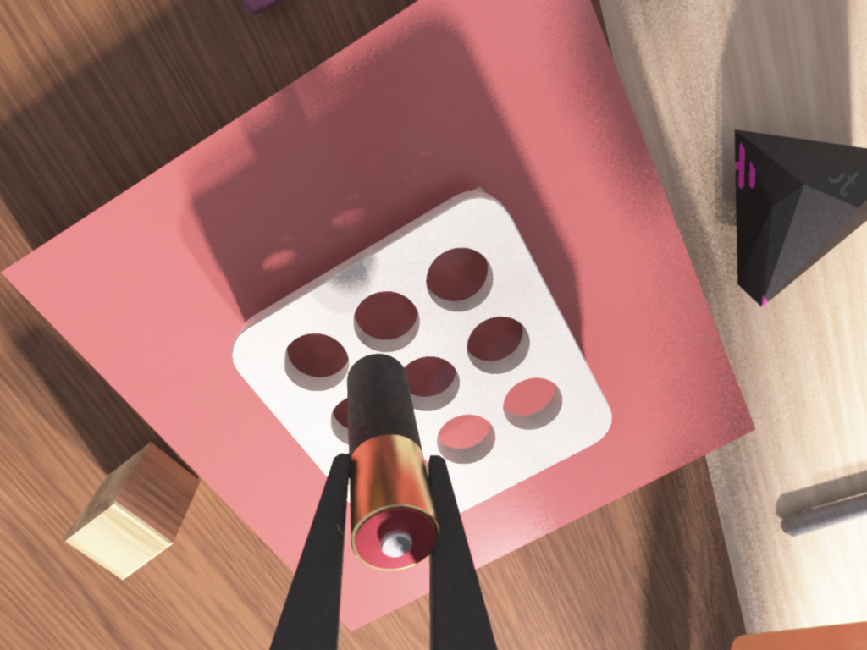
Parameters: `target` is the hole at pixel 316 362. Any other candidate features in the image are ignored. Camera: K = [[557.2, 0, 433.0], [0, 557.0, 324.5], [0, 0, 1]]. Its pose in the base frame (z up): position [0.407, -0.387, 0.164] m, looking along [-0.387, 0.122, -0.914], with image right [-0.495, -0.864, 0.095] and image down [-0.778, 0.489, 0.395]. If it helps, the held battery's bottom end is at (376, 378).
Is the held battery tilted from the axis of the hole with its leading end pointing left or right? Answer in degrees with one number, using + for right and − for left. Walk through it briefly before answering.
Leading end at (376, 378)
50 mm back along its center line: (395, 540)
If it were straight, that would be at (377, 531)
The difference has a component of 19.8 px right
At about 6.28 px/mm, that's 19.8 / 6.28 = 3.2 mm
Its rear end leans asin(3.2 / 50) = 4° that way, so its leading end points left
Answer: -4

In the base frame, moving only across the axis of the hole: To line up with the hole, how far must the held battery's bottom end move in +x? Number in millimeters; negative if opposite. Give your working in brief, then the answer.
Move right ≈ -15.2 mm, along [-0.62, -0.78, 0.00]
Move away from the camera ≈ 3.3 mm, along [-0.78, 0.62, 0.00]
x: -15.2 × -0.62 + 3.3 × -0.78 = 6.8 mm
Answer: 6.8

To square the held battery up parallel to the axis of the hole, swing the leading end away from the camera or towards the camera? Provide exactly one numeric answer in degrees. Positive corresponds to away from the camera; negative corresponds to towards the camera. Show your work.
If it were straight, the held battery would be seen about 29° from end-on
It's seen about 31° from end-on
Its rear end leans 31 - 29 = 2° away from the camera, so its leading end points towards the camera
Answer: 2

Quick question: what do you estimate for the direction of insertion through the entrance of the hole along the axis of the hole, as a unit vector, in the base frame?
[0.00, 0.00, -1.00]

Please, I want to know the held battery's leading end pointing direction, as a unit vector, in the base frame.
[0.07, 0.03, -1.00]

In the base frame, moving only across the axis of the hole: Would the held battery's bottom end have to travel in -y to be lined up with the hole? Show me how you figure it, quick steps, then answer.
Move right ≈ -15.2 mm, along [-0.62, -0.78, 0.00]
Move away from the camera ≈ 3.3 mm, along [-0.78, 0.62, 0.00]
y: -15.2 × -0.78 + 3.3 × 0.62 = 13.9 mm
Answer: No

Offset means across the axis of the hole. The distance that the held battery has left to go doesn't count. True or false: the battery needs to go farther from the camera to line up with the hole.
True

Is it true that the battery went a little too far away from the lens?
No

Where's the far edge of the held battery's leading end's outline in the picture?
(373, 403)

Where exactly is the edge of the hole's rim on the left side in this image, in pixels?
(282, 359)

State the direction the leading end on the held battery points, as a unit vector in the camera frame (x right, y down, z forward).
[-0.15, -0.43, 0.89]

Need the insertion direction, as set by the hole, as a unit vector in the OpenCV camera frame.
[-0.09, -0.39, 0.91]

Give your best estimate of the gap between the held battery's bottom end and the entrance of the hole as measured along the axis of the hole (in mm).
11.6 mm

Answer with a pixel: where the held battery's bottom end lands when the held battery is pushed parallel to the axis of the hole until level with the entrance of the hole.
(376, 357)
